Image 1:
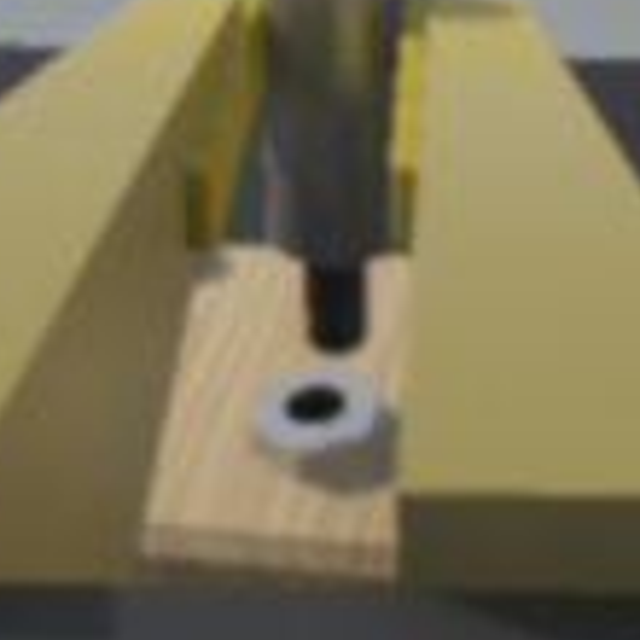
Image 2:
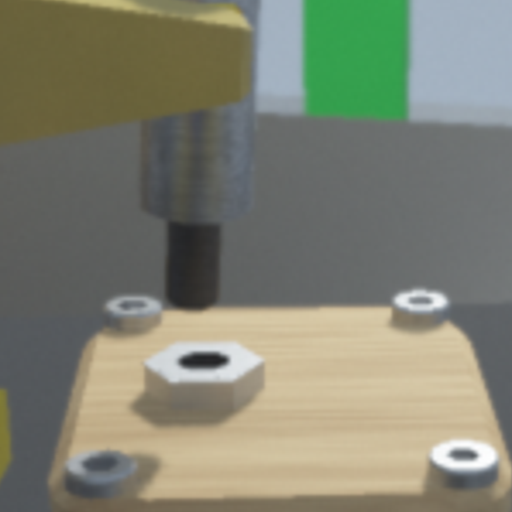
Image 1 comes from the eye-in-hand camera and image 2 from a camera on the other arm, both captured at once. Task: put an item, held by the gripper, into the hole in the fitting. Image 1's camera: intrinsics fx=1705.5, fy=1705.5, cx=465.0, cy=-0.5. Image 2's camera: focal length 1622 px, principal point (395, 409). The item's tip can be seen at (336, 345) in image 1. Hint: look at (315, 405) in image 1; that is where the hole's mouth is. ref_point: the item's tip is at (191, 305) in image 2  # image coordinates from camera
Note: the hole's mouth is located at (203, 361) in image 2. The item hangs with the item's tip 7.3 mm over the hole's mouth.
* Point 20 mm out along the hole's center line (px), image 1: (295, 211)
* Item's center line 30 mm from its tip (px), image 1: (334, 21)
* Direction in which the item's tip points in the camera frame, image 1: [-0.02, 0.93, 0.37]
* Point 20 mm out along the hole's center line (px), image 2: (196, 178)
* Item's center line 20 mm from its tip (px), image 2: (197, 116)
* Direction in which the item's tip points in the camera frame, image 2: [-0.08, 0.89, 0.45]
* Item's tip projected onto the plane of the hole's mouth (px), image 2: (194, 371)
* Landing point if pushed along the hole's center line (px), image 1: (343, 414)
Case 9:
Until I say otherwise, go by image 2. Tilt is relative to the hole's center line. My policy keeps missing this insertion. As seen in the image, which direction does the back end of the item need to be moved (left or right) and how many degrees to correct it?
Left, 3 degrees
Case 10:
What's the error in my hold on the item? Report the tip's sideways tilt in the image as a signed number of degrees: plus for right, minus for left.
-3°
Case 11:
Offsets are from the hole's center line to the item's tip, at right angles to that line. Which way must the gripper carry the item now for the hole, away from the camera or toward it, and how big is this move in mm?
Away from the camera, 2.7 mm.
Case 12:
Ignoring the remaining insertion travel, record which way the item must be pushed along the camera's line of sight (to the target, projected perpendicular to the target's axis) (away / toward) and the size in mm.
Away, 2.7 mm
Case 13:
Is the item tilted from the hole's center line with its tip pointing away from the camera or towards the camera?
Away
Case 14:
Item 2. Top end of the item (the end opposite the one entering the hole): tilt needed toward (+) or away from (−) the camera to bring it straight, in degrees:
-4°
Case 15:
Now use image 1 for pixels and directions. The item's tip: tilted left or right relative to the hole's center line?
Left
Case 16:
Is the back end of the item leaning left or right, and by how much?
Right, 4°
